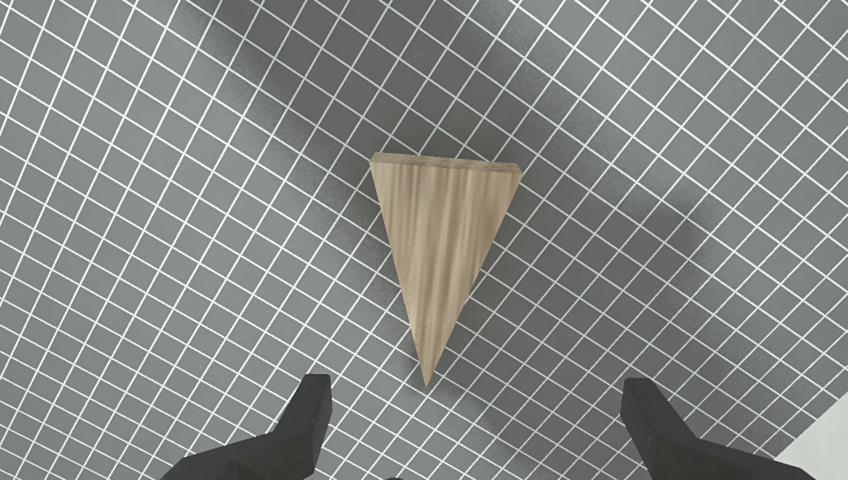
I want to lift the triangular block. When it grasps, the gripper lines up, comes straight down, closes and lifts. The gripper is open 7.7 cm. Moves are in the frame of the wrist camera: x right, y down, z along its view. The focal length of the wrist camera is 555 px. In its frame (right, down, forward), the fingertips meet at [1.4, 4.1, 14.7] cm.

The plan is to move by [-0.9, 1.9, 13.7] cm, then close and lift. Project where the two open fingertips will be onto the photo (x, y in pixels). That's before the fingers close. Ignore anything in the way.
[358, 358] and [508, 359]

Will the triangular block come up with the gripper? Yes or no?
Yes

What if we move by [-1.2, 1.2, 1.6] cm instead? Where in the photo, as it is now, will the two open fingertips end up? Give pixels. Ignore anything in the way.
[300, 418] and [561, 422]

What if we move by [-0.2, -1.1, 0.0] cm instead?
[324, 352] and [615, 355]

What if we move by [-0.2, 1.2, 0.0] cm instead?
[326, 438] and [616, 443]

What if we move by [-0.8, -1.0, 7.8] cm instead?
[342, 315] and [532, 317]
